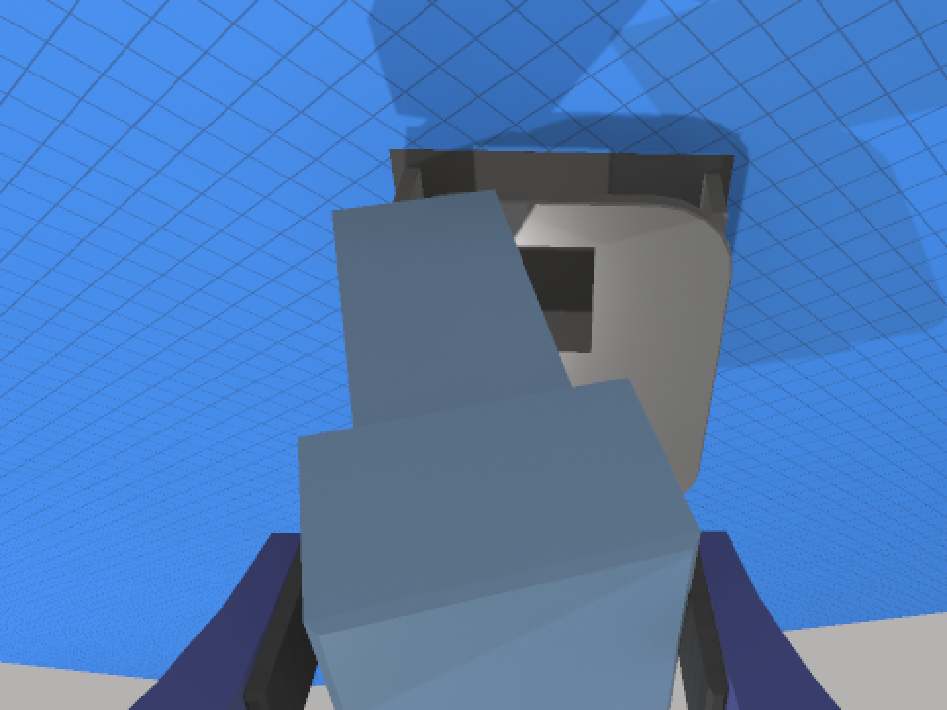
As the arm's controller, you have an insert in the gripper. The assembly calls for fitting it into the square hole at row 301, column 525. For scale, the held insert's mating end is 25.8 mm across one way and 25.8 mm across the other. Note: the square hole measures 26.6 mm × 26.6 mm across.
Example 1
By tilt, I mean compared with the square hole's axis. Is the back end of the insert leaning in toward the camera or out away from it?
toward
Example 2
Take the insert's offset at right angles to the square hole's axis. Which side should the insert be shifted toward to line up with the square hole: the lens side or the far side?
the far side
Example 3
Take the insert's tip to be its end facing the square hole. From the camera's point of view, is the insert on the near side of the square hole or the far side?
The near side.
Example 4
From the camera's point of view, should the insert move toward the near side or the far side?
Toward the far side.
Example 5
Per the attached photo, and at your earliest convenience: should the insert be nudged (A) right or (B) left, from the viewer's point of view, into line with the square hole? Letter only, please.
A
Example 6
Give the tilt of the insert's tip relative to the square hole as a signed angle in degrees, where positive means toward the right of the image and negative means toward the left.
-16°
